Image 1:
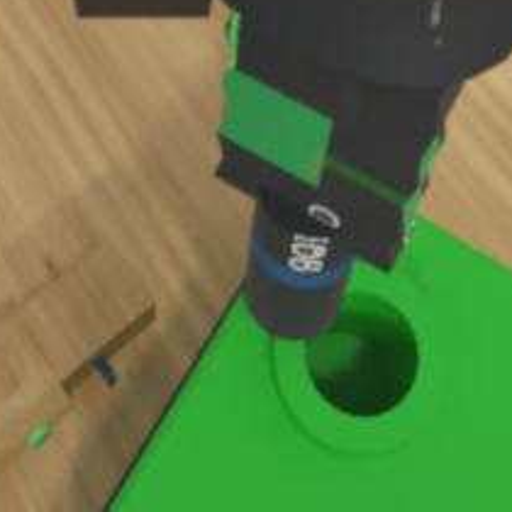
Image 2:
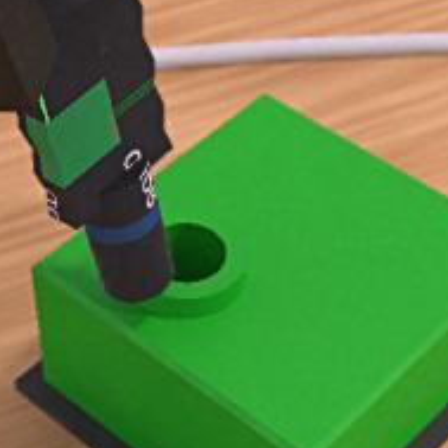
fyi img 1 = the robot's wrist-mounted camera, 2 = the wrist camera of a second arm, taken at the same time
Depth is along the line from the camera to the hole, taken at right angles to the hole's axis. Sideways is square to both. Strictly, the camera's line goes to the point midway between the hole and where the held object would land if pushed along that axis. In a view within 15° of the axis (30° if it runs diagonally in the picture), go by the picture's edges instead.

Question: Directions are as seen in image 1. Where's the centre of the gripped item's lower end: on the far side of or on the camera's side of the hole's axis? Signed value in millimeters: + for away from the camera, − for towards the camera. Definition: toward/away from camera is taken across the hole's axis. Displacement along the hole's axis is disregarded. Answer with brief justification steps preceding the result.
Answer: Image 1: leading end at x=292, y=292, hole at x=361, y=352
Image 2: leading end at x=138, y=277, hole at x=185, y=252
Let g be the gap along the axis, d the offset away from image 1's camera, and s the offset to the right in image 1
s ≈ -11.1 mm
In image 1 it looks 0.3 mm out along the axis: 0.26 g + 0.95 d + 0.16 s = 0.3
In image 2 it looks -4.6 mm out along the axis: 0.69 g + 0.44 d + 0.57 s = -4.6
Solving: g = 1.3 mm, d = 1.8 mm
Answer: +1.8

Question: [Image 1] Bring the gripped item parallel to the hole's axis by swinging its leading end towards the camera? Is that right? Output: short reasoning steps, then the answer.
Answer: Leading end at x=292, y=292
50 mm back along its center line: x=347, y=39
If it were straight, that would be at x=345, y=130
The difference has a component of 86.7 px away from the camera
At about 9.82 px/mm, that's 86.7 / 9.82 = 8.8 mm
Its back end leans asin(8.8 / 50) = 10° that way, so its leading end points towards the camera
Answer: No
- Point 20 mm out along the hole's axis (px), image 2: x=188, y=168
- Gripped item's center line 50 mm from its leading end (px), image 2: x=69, y=29
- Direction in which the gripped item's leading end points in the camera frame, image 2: [0.20, 0.61, 0.77]
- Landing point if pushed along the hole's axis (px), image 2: x=138, y=282
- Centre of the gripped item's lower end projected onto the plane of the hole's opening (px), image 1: x=292, y=295
